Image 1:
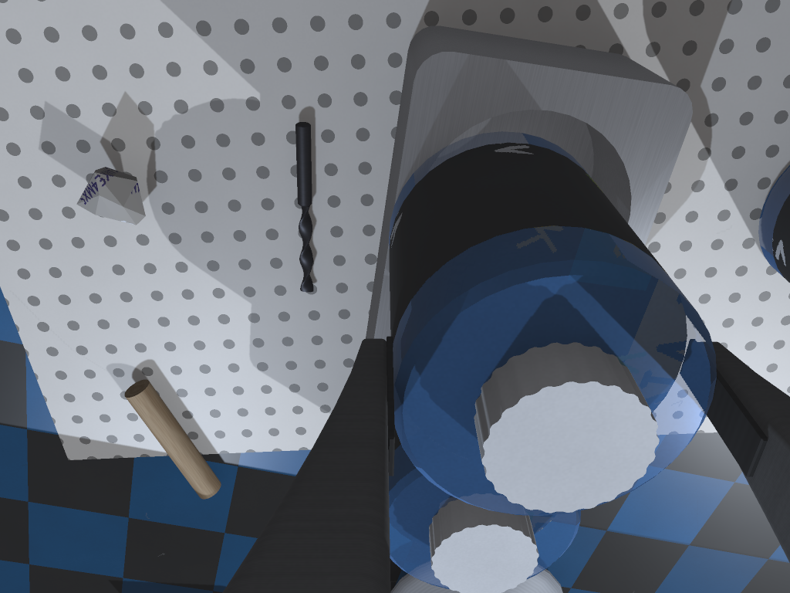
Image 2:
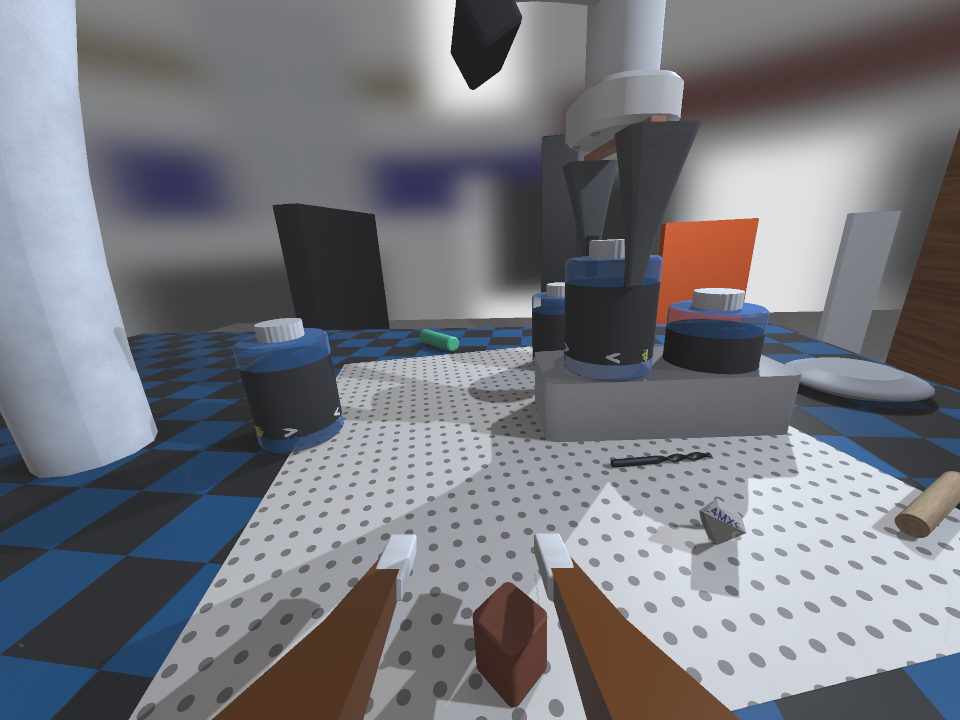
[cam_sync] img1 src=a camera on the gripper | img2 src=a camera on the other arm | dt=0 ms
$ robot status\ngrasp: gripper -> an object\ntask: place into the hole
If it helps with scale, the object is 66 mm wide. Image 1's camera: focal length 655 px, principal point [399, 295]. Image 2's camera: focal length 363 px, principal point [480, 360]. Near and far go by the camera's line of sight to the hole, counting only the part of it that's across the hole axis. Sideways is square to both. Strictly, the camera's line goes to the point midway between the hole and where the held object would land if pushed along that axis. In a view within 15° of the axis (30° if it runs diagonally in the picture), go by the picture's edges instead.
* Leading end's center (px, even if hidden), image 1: [493, 233]
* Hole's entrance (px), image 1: [522, 218]
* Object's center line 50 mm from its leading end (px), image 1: [523, 318]
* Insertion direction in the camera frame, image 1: [-0.02, -0.50, 0.86]
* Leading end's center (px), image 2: [605, 366]
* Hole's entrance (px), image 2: [595, 364]
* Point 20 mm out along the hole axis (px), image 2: [596, 340]
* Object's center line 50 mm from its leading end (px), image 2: [609, 304]
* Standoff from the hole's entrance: 0 mm
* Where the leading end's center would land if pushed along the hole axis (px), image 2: [605, 366]
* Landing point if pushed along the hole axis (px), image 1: [493, 233]
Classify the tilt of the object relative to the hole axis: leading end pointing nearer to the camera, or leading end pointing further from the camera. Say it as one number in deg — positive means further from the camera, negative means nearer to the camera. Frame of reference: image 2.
0
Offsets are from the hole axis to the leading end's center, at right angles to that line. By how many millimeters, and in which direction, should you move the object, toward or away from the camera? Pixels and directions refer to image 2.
6 mm away from the camera
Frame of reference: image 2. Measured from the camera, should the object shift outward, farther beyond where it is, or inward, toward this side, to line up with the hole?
Outward
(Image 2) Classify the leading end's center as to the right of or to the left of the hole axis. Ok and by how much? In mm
Right, 8 mm
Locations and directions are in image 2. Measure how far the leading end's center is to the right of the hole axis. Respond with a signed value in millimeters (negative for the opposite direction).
8
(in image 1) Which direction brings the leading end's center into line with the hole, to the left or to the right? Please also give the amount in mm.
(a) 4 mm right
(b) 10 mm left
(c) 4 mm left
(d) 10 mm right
d
